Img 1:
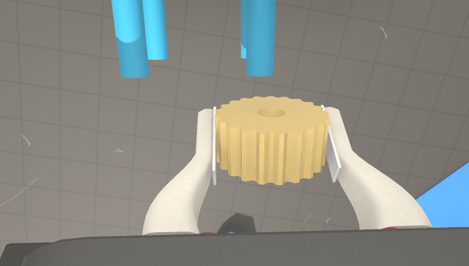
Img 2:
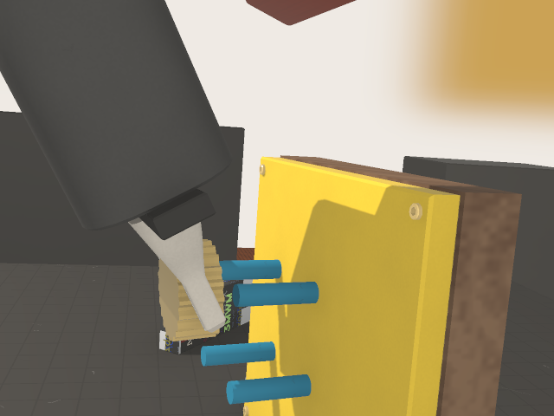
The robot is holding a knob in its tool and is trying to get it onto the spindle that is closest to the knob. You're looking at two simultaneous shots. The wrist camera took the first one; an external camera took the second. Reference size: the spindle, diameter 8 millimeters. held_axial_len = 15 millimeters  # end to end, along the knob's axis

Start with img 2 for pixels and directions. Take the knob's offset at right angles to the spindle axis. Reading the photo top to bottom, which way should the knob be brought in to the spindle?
Toward the bottom
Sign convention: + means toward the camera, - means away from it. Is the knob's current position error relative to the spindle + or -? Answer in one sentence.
The error is +.
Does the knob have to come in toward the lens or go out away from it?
out
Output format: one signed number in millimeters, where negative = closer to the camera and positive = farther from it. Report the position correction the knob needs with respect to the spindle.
4
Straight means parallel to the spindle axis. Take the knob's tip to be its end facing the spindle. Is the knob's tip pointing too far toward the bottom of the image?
No
